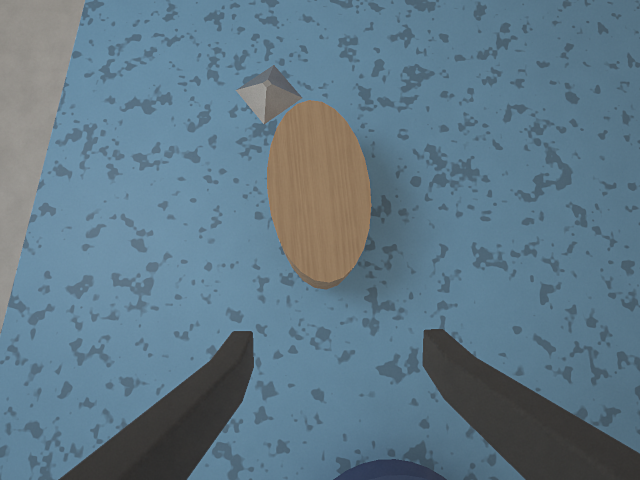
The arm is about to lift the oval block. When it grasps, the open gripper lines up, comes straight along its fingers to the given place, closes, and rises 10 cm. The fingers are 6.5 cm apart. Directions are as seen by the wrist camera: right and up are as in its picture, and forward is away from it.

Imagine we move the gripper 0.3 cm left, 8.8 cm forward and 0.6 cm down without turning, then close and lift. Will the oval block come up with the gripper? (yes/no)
no

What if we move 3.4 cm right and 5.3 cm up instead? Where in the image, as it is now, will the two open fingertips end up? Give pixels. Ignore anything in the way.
[343, 210] and [511, 209]

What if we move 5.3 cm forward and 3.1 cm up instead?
[271, 260] and [395, 259]

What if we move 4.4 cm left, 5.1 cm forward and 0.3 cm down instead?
[186, 326] and [312, 325]
